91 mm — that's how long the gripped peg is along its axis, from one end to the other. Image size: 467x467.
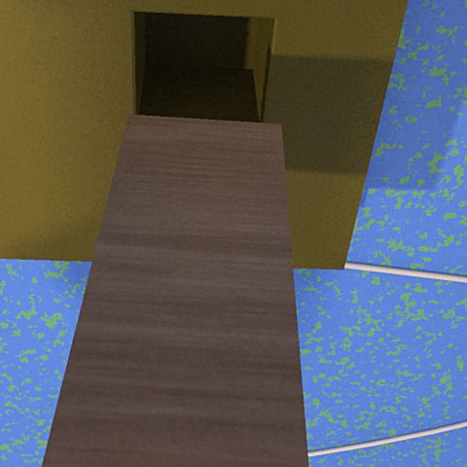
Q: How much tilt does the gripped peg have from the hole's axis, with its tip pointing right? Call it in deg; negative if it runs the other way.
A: +2.6

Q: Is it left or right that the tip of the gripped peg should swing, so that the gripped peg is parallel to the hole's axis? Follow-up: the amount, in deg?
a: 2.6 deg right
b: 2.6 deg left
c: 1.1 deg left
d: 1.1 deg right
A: b

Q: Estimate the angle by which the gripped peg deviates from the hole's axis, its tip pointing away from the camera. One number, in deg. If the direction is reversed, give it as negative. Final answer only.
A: +0.2

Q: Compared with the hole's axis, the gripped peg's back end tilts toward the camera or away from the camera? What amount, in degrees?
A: 0.2 deg toward

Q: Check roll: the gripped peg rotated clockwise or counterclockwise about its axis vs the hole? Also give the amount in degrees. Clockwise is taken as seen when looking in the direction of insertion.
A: 0.3 deg counterclockwise

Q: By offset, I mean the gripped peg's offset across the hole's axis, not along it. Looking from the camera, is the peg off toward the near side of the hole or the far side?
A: Far side

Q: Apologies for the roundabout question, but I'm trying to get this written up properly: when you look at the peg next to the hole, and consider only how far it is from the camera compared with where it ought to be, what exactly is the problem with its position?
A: It's too far from the camera
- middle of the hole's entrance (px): (201, 80)
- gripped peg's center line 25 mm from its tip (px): (195, 269)
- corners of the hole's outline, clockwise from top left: (133, 12), (275, 19), (261, 139), (136, 134)
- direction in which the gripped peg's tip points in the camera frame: [0.03, -0.64, 0.77]
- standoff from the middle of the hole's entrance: 27.3 mm
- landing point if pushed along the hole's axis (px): (202, 109)
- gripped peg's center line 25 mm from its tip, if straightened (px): (201, 270)
